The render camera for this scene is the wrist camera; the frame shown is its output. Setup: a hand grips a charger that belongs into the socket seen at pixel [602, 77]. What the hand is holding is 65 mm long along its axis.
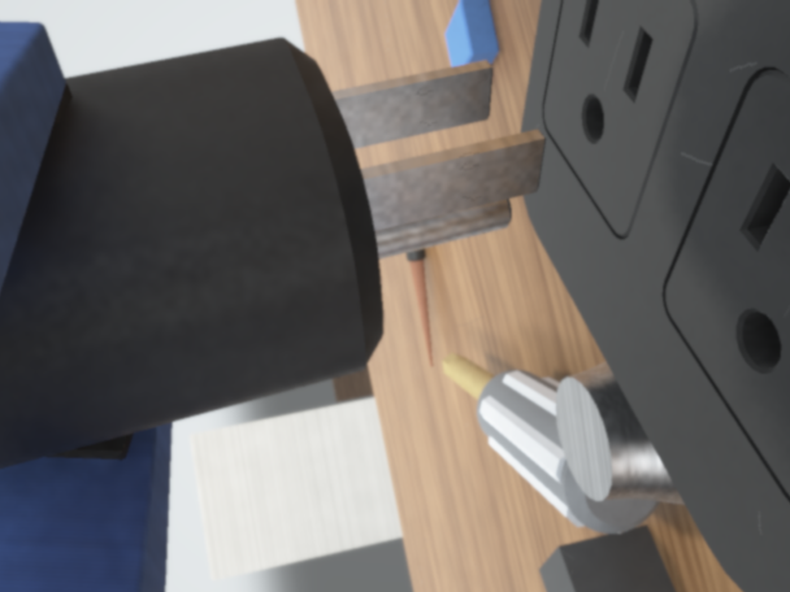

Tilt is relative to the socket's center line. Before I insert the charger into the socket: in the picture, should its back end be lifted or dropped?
Lifted

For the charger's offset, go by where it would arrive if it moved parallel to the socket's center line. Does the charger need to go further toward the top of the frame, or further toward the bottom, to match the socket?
Further toward the top

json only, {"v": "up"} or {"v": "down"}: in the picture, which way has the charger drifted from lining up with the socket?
{"v": "down"}

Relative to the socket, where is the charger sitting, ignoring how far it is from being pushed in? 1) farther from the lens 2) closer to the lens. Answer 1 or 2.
2
